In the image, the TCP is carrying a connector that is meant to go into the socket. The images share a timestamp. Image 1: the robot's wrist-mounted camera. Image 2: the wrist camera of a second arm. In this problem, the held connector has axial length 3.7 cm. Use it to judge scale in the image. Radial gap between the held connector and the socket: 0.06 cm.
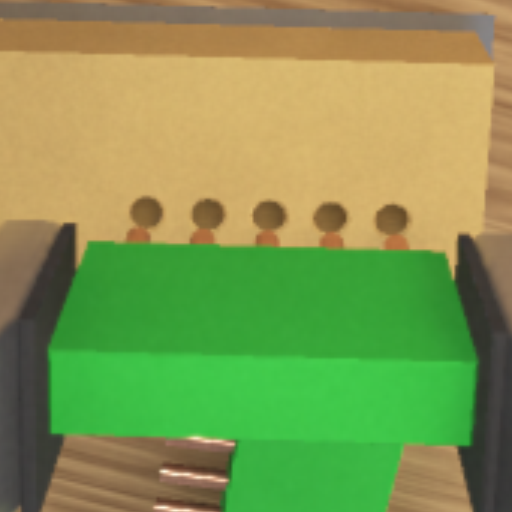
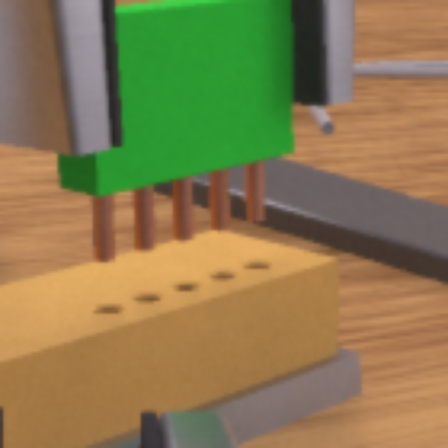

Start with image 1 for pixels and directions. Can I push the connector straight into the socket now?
Yes. It's lined up and straight, so slide it straight in.
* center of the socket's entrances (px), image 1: [268, 217]
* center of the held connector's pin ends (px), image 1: [267, 242]
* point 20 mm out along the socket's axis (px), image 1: [266, 286]
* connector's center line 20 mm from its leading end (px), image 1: [264, 318]
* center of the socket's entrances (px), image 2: [185, 285]
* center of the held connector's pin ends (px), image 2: [183, 238]
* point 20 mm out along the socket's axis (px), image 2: [182, 161]
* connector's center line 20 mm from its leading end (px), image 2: [180, 111]
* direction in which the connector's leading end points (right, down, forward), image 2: [0.04, 0.97, 0.22]
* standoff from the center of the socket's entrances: 8 mm
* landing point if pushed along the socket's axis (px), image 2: [184, 286]
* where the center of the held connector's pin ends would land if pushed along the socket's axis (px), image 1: [268, 217]
